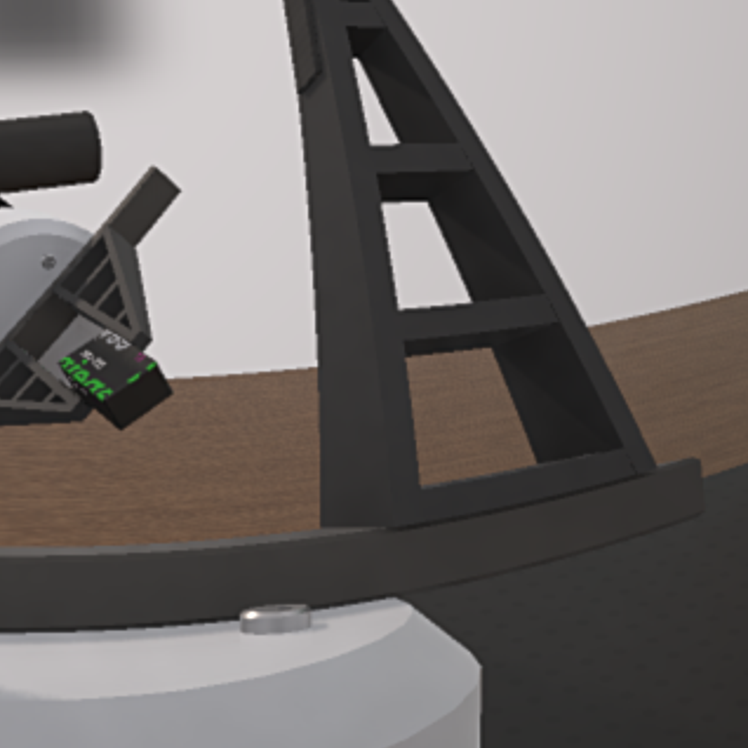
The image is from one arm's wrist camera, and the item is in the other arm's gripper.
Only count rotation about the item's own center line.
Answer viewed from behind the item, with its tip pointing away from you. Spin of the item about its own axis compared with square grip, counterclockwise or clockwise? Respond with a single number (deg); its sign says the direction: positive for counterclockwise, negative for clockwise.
17
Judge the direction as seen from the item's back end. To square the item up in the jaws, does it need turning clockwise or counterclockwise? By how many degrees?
clockwise, 17°
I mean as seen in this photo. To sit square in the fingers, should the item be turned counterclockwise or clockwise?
counterclockwise
